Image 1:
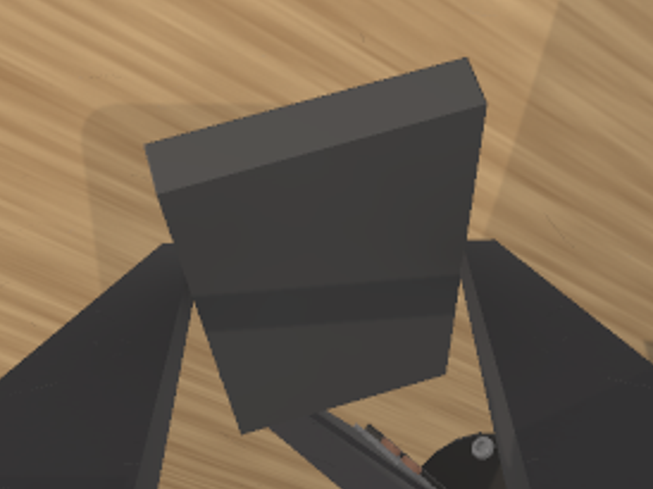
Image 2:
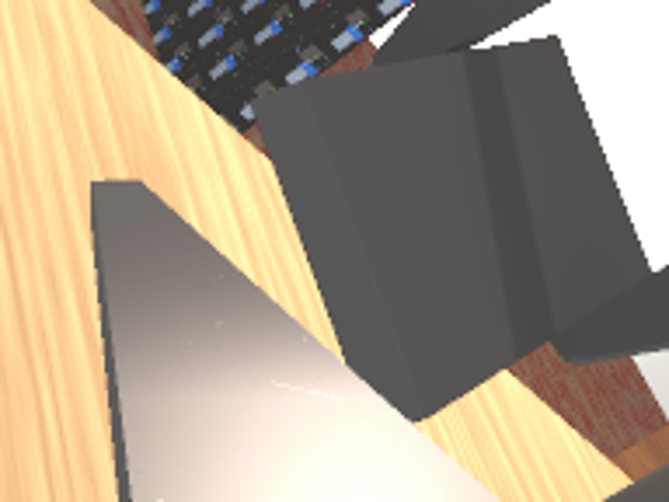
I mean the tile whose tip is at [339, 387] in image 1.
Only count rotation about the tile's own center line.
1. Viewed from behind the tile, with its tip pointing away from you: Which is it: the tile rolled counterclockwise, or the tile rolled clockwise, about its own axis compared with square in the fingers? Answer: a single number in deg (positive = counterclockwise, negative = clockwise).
+16
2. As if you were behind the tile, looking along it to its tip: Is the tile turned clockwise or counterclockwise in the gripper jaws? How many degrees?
16 deg counterclockwise
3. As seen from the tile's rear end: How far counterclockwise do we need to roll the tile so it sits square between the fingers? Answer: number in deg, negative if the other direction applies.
-16
